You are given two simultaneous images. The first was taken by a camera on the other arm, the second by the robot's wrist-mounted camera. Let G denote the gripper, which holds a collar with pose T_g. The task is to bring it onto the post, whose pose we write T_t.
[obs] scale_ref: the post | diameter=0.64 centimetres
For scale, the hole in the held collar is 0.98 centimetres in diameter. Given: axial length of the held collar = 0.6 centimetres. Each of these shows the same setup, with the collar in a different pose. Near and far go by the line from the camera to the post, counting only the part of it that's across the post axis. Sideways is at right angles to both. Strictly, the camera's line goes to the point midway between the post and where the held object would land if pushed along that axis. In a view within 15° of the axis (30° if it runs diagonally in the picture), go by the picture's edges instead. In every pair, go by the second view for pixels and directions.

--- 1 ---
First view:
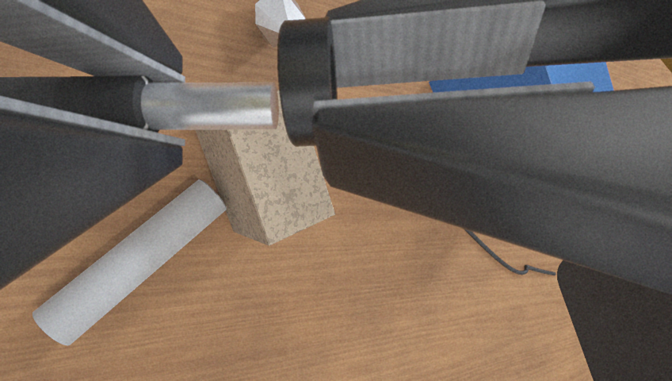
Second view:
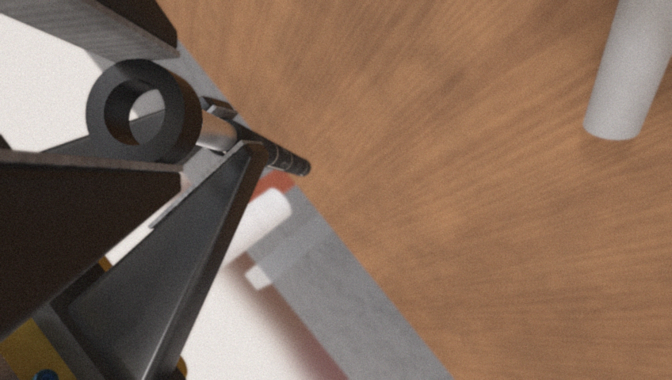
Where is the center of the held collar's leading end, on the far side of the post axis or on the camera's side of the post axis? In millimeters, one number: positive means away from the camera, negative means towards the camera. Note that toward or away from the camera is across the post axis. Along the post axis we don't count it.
3
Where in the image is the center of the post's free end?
[184, 121]
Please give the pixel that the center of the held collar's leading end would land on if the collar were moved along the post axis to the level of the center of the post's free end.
[165, 122]
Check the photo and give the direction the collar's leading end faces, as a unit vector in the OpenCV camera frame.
[0.14, 0.01, 0.99]
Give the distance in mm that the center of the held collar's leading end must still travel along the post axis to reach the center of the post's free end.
3 mm

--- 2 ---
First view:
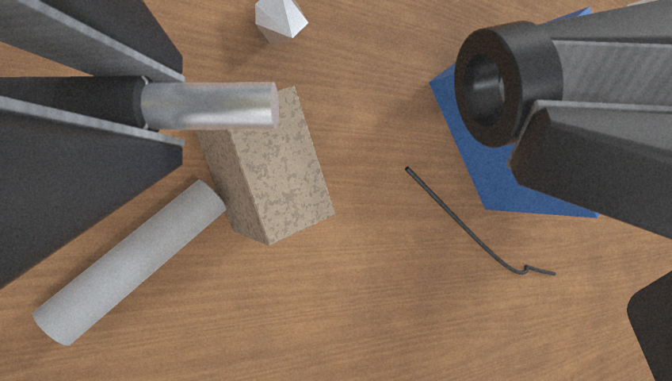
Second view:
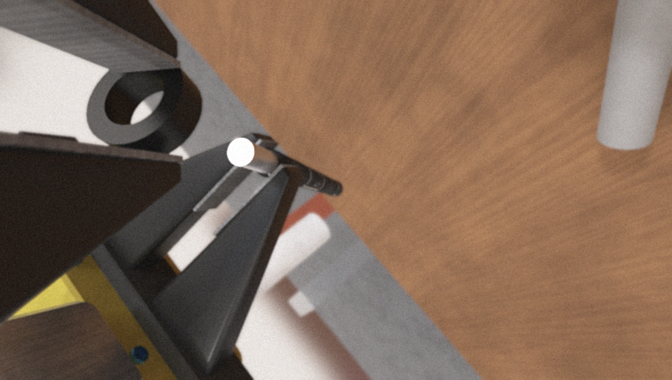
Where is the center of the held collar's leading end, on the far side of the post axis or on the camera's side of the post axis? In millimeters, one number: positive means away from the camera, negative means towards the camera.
2
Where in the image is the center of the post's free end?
[240, 152]
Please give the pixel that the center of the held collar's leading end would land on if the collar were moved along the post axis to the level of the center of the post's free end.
[235, 147]
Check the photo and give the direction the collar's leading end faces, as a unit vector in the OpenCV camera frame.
[0.21, 0.36, 0.91]
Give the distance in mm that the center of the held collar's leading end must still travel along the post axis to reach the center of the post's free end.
28 mm

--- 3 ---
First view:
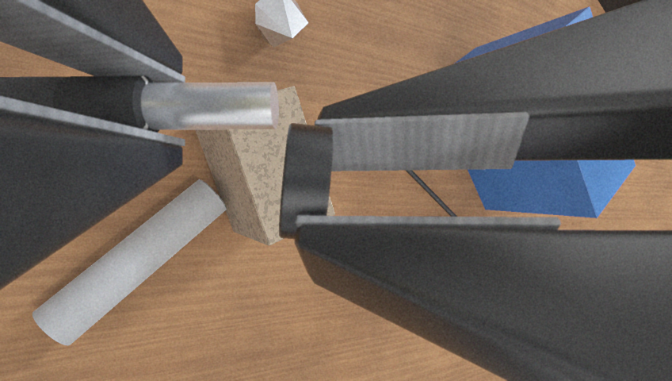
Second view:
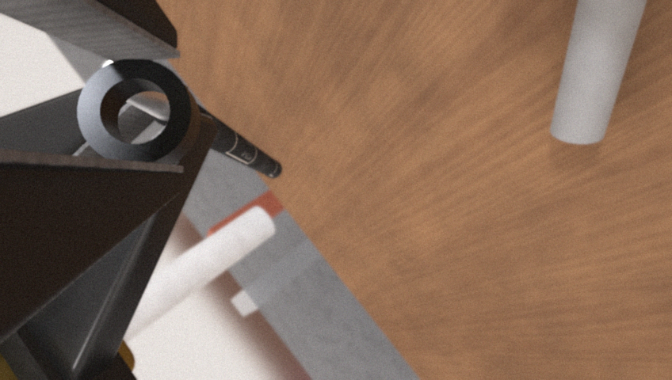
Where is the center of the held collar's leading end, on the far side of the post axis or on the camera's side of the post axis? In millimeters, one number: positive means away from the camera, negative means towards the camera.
-10
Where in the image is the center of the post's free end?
[117, 76]
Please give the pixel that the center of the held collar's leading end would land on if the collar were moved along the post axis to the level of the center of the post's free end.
[154, 123]
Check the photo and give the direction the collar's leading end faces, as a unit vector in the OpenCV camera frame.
[-0.10, 0.08, 0.99]
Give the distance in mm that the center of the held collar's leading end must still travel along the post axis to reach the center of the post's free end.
1 mm

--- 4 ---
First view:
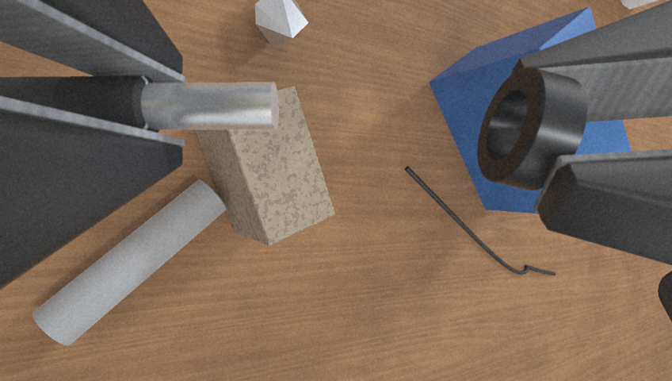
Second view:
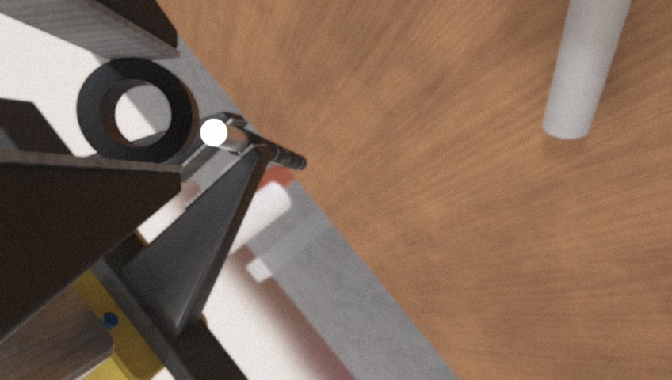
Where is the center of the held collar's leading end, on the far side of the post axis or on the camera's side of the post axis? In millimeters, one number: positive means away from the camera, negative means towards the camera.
-3
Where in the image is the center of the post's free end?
[213, 132]
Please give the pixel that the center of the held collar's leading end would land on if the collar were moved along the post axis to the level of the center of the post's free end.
[221, 140]
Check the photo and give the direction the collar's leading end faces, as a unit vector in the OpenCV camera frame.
[-0.15, -0.10, 0.98]
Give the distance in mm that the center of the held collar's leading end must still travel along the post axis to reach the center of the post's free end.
32 mm
